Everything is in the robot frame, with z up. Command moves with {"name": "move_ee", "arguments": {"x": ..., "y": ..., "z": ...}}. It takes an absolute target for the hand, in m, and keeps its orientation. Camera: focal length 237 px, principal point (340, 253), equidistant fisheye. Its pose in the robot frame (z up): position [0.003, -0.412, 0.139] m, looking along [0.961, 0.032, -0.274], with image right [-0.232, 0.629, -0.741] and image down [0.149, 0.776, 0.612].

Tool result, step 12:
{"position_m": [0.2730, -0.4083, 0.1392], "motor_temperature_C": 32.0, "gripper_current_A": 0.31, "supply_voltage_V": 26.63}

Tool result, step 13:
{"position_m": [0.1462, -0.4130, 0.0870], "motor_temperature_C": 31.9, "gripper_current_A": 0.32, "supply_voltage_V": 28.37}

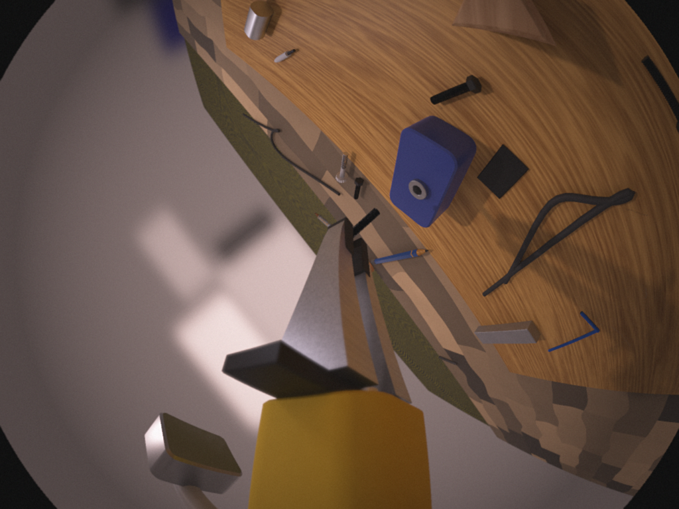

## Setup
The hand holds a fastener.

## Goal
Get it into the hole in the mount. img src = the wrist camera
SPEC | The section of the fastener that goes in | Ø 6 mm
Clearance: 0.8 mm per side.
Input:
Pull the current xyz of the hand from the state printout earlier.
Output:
[0.1462, -0.4130, 0.0870]
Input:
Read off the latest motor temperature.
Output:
31.9 C
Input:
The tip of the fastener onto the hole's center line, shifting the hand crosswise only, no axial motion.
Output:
{"name": "move_ee", "arguments": {"x": 0.1359, "y": -0.4071, "z": 0.0870}}
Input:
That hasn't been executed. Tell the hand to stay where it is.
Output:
{"name": "move_ee", "arguments": {"x": 0.1462, "y": -0.4130, "z": 0.0870}}
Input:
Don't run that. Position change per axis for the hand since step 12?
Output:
[-0.1268, -0.0047, -0.0522]
